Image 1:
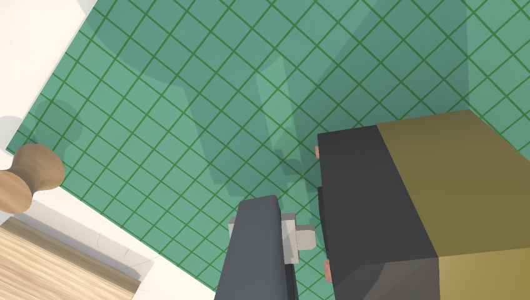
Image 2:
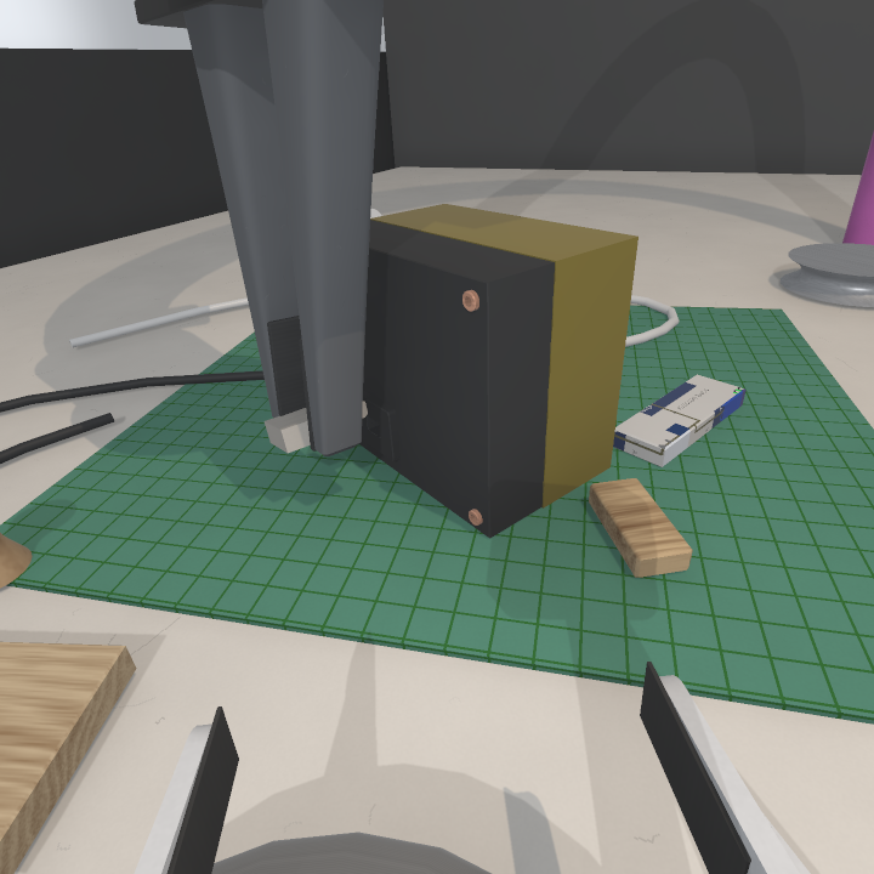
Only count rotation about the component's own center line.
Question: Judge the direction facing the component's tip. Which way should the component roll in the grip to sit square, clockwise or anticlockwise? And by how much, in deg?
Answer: 14° anticlockwise
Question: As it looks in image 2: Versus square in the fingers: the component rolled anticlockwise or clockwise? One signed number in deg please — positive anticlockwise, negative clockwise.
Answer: 14
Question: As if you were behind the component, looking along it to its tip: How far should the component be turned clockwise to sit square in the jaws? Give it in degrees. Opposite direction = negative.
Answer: 14
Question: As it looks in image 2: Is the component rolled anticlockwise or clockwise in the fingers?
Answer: Anticlockwise
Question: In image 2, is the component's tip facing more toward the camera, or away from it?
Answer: Away
